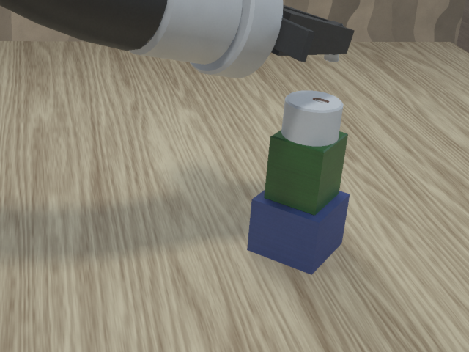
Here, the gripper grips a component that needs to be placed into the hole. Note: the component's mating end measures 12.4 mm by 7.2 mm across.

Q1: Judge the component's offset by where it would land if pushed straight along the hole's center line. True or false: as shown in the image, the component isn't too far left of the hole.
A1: True
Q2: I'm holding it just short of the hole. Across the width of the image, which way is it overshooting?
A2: To the right.
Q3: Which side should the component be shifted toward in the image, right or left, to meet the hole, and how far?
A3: Left, 3.4 mm
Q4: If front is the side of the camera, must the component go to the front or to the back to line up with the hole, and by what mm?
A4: To the front, 10.0 mm.
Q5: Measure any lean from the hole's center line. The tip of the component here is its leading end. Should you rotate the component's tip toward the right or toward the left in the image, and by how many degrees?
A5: Toward the left, 2.6°
